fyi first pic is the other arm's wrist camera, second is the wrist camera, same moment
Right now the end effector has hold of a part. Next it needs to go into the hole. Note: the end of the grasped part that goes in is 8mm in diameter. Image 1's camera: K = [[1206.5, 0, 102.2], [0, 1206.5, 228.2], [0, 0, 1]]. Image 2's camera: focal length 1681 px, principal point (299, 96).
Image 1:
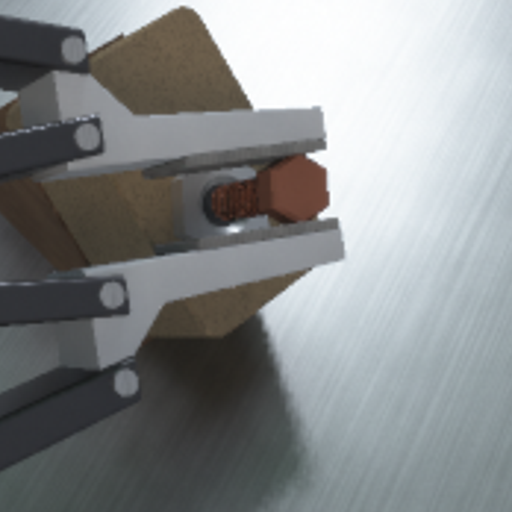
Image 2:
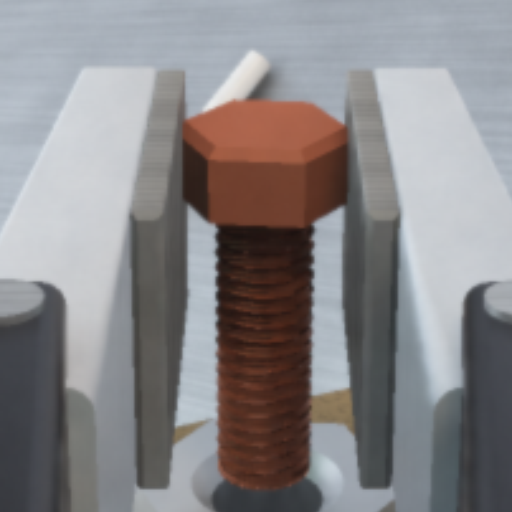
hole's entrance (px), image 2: (267, 481)
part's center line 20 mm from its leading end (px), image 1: (275, 193)
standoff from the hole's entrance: 1.6 mm
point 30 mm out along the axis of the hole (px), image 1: (299, 189)
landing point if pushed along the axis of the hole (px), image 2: (263, 484)
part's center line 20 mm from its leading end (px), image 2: (264, 245)
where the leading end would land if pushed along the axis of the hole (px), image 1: (223, 203)
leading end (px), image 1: (227, 202)
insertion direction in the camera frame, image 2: [-0.01, 0.95, 0.32]
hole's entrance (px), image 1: (225, 204)

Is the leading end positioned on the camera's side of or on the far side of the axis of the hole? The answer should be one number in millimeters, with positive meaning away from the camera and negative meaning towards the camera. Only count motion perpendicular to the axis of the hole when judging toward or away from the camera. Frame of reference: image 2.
-0.5
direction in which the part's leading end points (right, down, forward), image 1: [-0.37, 0.07, 0.93]

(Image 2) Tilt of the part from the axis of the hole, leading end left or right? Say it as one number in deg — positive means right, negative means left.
0

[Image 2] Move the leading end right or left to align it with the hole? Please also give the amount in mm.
0.3 mm right
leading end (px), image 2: (263, 467)
